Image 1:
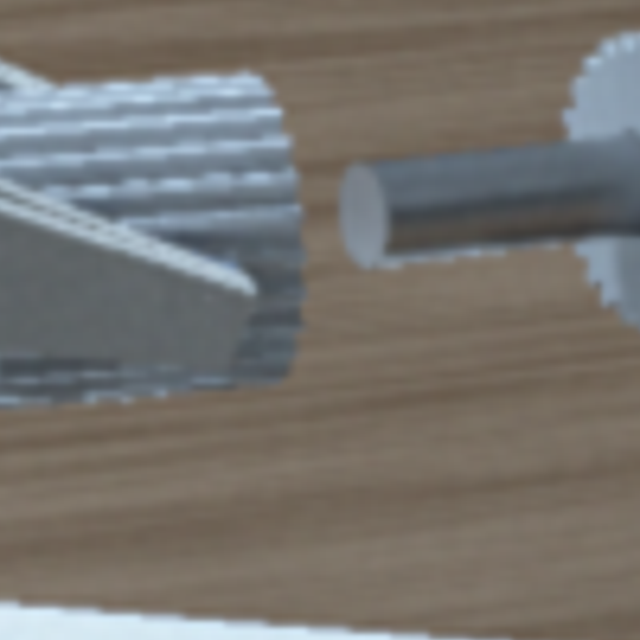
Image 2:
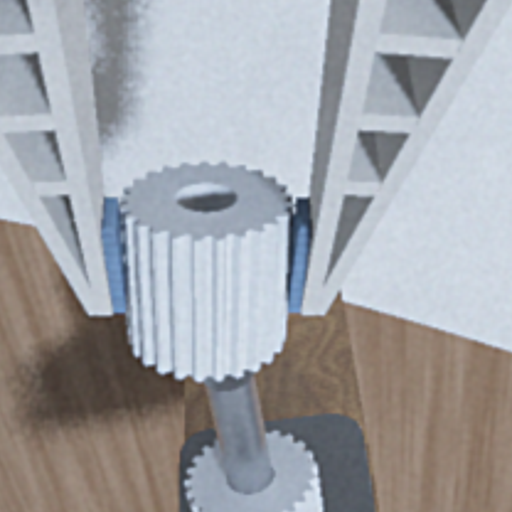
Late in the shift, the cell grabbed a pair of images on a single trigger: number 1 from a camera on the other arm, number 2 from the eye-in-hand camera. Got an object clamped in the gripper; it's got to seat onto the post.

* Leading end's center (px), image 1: [262, 229]
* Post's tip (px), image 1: [362, 215]
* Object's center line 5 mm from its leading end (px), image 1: [193, 235]
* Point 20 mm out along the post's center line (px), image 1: [106, 245]
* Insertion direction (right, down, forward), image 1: [0.91, -0.10, 0.40]
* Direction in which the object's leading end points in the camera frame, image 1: [0.97, -0.08, 0.22]
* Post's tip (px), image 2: [228, 374]
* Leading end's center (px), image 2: [206, 331]
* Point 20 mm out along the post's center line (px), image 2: [203, 263]
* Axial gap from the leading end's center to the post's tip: 8.8 mm
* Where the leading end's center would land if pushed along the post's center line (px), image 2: [217, 378]
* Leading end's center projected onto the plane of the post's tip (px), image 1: [373, 217]
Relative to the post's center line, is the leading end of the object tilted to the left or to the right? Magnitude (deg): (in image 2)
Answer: Left, 11°
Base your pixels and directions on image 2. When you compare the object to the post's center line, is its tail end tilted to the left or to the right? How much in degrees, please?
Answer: Right, 11°
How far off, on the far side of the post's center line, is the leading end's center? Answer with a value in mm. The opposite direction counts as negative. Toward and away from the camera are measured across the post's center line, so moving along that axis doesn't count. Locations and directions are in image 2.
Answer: -0.3
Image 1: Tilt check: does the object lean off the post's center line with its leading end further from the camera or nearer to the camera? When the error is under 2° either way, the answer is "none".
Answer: Nearer
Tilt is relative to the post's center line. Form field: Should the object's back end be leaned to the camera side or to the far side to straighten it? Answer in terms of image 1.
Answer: The back end should be leaned 10° to the camera side.
